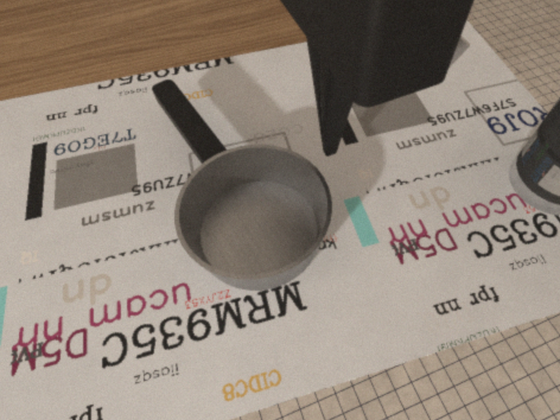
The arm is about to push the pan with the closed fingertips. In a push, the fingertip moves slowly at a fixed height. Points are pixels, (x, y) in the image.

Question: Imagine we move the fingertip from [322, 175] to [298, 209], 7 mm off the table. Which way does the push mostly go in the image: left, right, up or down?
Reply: down

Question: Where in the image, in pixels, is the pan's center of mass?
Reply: [251, 213]

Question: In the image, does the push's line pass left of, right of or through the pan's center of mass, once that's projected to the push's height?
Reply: Right of it

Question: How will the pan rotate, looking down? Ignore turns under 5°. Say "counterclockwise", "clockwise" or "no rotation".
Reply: clockwise
